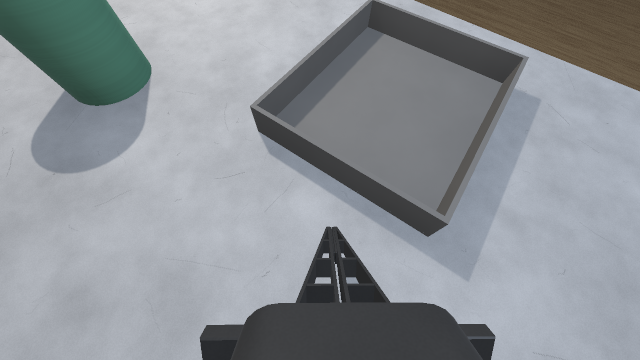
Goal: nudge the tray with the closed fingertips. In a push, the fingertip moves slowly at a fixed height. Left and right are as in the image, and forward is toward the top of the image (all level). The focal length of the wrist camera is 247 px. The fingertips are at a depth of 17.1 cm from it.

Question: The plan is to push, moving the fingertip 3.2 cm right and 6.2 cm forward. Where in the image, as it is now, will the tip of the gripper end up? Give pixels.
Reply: (369, 155)

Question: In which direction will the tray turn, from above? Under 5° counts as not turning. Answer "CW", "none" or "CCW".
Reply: none
